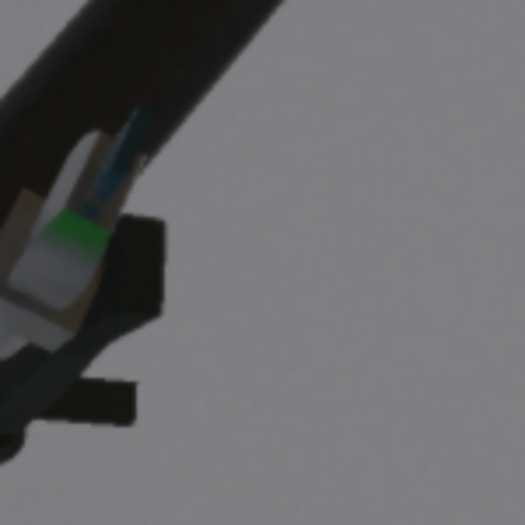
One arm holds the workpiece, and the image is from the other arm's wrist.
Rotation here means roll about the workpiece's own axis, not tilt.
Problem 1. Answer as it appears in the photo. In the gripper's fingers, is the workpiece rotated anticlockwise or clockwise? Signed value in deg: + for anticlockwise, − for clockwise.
-22

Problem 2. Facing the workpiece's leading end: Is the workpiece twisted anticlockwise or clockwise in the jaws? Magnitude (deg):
clockwise, 22°
